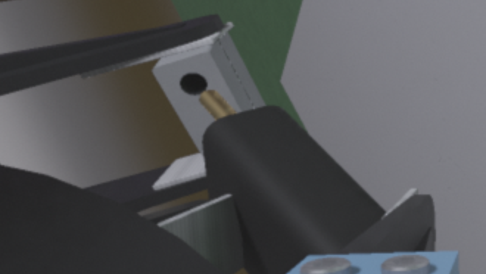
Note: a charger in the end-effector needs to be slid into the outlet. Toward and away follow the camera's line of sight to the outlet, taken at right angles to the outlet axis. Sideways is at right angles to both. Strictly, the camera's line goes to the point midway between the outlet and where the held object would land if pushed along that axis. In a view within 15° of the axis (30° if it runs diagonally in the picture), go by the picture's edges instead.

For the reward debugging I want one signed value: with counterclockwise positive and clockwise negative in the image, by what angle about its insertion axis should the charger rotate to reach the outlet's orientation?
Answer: 18°
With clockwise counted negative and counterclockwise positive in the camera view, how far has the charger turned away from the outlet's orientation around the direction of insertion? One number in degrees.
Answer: -18°
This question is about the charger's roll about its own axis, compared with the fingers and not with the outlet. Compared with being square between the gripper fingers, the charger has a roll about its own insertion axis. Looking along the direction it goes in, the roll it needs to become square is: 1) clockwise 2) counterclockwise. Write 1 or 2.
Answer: 2
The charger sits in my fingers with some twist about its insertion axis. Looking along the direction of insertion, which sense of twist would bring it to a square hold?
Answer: Counterclockwise
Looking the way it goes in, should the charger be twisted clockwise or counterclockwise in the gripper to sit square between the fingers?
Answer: It should be twisted counterclockwise in the gripper.
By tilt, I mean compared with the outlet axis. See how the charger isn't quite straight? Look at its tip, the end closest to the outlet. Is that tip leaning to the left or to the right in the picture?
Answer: Left
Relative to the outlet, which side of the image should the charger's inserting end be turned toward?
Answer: Right
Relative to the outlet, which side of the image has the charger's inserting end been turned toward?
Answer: Left
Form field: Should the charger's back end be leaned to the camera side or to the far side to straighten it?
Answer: The back end should be leaned 9° to the camera side.
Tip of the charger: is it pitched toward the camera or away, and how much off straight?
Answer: Toward, 9°
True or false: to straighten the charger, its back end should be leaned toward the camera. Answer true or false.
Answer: true
